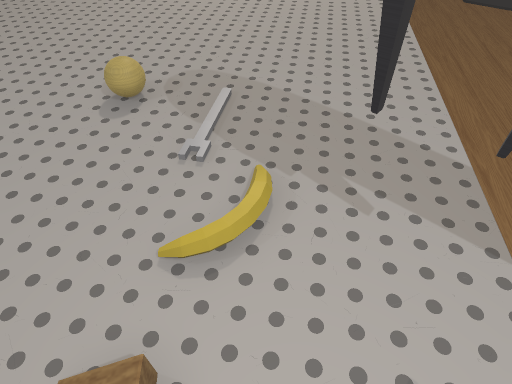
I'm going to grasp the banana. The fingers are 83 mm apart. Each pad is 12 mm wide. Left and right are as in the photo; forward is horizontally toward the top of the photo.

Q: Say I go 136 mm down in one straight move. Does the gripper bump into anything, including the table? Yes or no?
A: Yes
